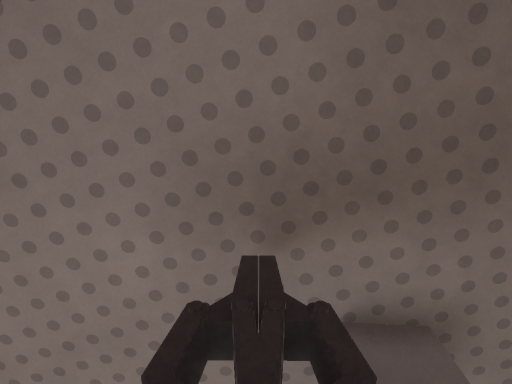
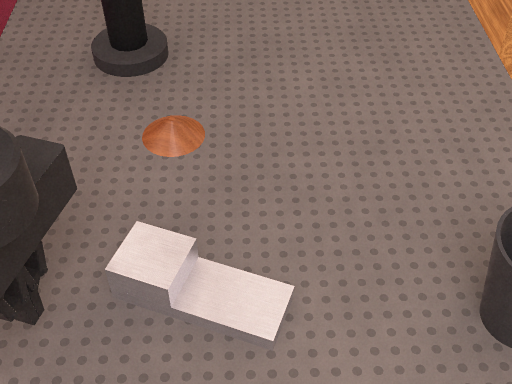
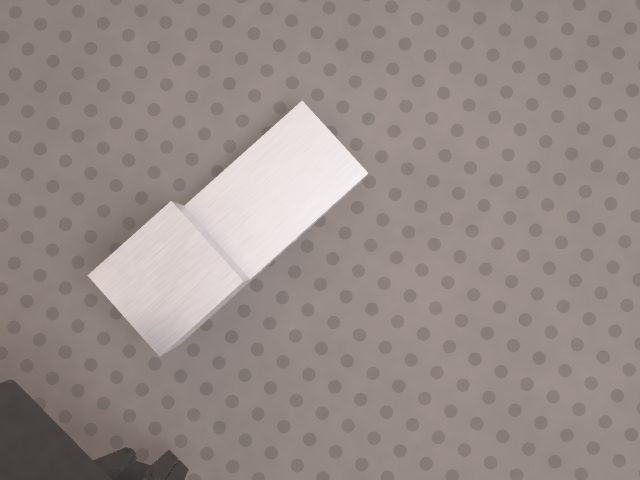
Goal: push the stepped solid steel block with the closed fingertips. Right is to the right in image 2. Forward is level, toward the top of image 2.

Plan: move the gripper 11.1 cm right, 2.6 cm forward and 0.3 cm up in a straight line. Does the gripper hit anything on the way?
Yes
